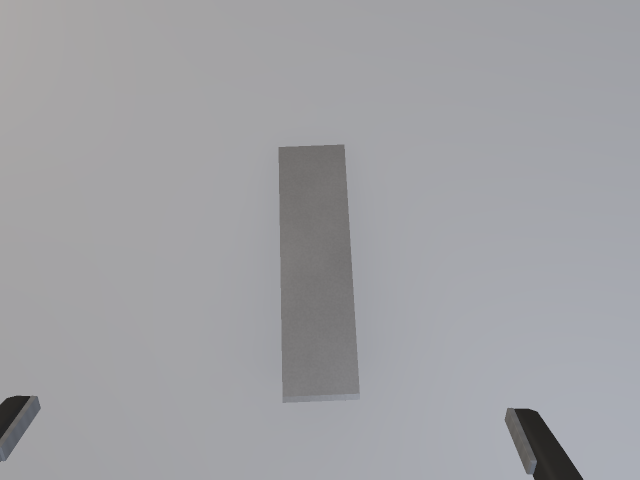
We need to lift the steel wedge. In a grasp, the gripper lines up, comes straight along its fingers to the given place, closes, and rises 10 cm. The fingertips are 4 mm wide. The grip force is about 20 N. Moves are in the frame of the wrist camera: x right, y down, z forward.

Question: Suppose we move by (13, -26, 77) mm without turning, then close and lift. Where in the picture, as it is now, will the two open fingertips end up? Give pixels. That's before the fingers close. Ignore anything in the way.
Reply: (181, 270) and (468, 278)

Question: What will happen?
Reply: It's held firmly, and lifts cleanly.
